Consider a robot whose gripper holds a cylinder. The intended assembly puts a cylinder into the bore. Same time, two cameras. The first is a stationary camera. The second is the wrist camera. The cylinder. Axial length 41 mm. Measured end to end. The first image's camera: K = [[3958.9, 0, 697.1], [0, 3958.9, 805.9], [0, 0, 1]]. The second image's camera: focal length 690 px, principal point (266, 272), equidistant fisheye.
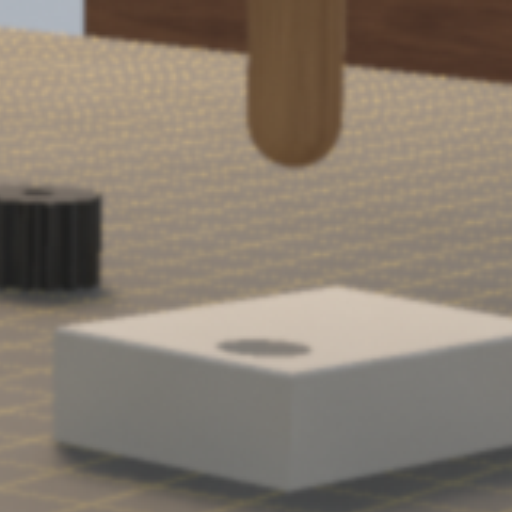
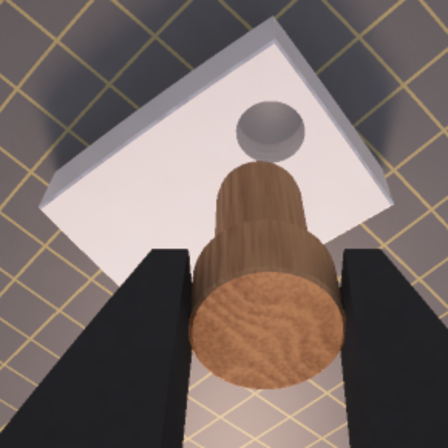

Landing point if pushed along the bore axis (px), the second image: (257, 119)
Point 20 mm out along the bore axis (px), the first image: (268, 216)
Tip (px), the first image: (293, 166)
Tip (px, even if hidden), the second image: (258, 184)
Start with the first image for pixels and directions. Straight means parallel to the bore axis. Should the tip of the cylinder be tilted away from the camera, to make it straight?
No
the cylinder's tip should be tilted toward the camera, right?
yes
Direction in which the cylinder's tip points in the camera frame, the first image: [-0.06, 0.94, 0.34]
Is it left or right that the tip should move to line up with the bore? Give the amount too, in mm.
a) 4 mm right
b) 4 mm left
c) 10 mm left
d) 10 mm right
b
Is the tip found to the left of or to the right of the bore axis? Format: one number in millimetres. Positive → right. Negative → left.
4
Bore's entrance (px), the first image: (264, 348)
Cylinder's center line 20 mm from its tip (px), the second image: (262, 244)
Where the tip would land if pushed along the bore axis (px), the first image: (287, 351)
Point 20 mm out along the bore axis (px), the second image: (273, 178)
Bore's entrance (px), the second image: (270, 132)
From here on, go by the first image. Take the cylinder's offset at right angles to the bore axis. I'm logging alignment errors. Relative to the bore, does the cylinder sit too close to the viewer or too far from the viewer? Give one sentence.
It sits too close to the viewer.
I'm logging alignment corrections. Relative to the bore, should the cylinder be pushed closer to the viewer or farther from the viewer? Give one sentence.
It should be pushed farther from the viewer.
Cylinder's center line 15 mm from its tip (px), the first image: (295, 65)
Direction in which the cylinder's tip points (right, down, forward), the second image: [-0.04, -0.56, 0.83]
